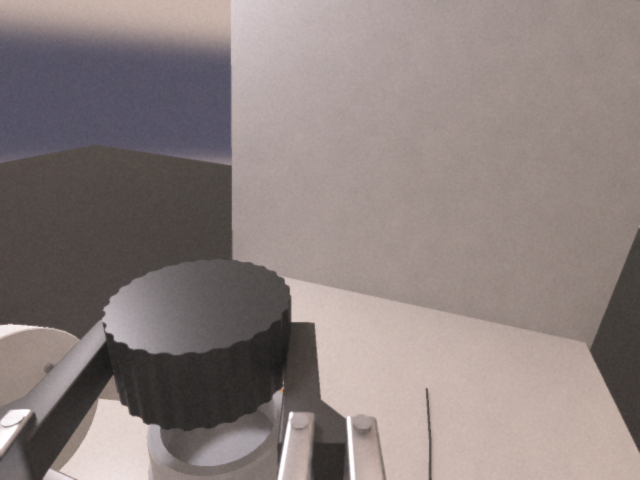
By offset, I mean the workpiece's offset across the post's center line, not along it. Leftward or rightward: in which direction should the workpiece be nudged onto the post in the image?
Rightward

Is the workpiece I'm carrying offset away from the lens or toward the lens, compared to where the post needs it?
It's offset away from the lens.

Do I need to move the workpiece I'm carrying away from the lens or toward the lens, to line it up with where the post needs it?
I need to move it toward the lens.
